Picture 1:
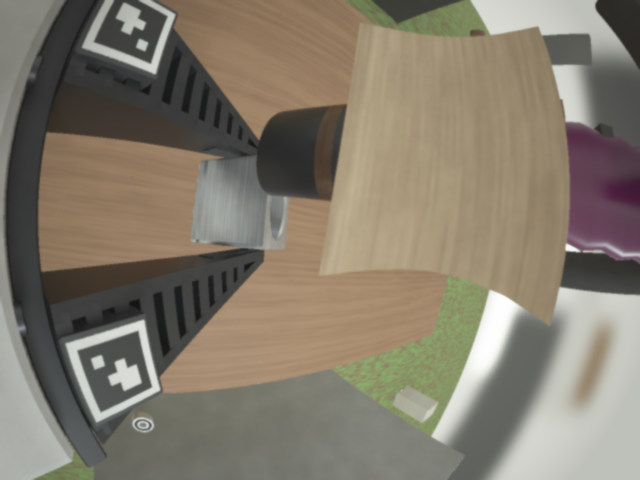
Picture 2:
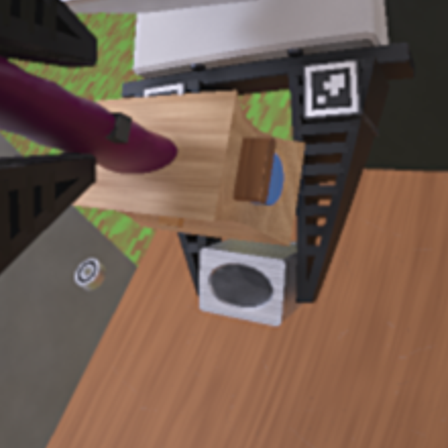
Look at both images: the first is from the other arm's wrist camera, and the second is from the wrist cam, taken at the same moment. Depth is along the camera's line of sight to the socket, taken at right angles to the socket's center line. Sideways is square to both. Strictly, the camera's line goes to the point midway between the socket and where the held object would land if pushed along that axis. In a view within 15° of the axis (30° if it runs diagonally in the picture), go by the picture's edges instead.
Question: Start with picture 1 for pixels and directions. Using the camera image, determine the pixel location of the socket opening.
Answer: [278, 205]

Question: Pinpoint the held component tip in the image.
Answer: [275, 152]

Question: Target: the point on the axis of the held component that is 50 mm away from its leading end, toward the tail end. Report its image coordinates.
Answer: [534, 171]

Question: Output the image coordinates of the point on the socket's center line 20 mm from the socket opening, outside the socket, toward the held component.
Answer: [342, 208]

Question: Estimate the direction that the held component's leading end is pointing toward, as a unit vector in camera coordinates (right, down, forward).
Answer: [-0.86, -0.17, 0.48]

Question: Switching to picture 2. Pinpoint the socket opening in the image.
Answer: [239, 286]

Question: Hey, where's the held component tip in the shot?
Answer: [258, 206]

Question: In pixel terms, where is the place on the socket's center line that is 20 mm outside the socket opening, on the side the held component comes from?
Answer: [207, 305]

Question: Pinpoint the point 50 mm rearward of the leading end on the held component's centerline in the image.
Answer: [136, 154]

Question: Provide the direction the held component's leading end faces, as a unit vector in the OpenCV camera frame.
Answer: [0.57, 0.23, 0.79]

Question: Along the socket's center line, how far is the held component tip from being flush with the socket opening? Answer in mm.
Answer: 7.4 mm

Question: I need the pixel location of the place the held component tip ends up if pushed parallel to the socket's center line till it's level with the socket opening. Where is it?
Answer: [268, 203]

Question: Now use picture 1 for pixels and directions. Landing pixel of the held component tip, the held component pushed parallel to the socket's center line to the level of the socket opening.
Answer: [245, 154]

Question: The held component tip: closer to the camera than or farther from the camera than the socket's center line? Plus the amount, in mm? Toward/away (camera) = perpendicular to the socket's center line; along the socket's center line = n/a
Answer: closer, 23.4 mm

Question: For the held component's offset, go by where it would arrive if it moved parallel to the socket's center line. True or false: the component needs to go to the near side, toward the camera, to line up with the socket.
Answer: False

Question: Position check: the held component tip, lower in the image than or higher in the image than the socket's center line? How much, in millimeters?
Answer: higher, 13.9 mm

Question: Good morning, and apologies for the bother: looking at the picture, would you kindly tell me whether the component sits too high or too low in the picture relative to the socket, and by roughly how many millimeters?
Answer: Too high, by 13.9 mm

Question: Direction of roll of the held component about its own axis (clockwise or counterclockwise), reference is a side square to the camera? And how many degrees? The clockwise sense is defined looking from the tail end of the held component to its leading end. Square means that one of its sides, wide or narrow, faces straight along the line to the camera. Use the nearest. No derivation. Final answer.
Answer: clockwise, 21 degrees

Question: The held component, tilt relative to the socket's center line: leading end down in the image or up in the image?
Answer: up

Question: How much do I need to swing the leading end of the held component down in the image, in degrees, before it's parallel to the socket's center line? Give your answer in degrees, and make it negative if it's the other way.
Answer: 2

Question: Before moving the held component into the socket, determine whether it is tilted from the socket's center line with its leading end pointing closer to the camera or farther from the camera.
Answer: farther
